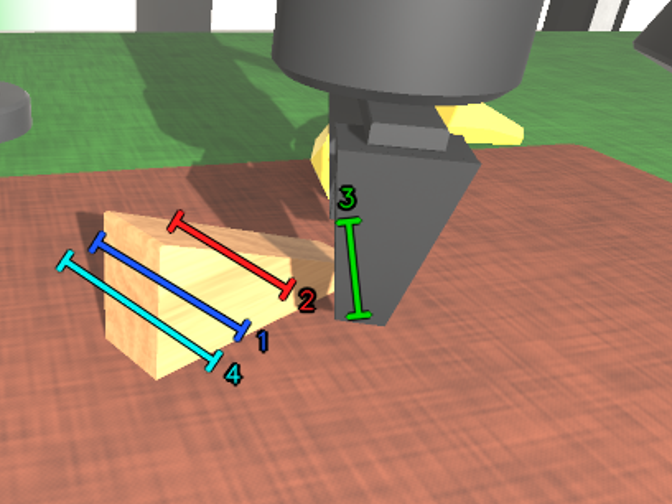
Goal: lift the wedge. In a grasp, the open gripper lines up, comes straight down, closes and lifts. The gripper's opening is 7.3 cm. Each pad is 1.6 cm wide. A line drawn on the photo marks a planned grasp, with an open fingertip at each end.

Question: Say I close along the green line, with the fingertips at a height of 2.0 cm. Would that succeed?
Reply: No
